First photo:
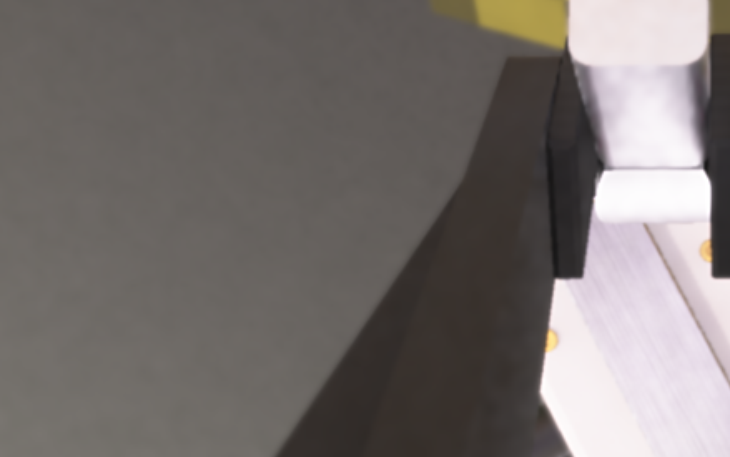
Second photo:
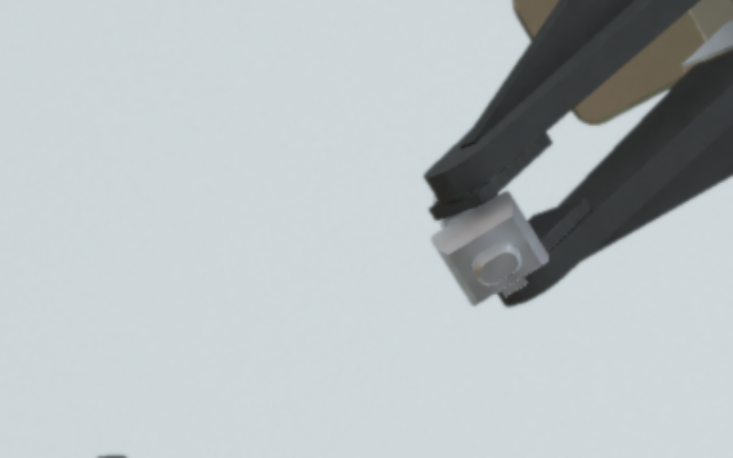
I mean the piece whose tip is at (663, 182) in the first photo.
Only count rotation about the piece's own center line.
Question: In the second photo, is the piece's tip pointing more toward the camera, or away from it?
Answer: toward

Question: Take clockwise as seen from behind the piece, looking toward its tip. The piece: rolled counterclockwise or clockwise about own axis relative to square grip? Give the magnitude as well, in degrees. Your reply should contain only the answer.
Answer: 0°
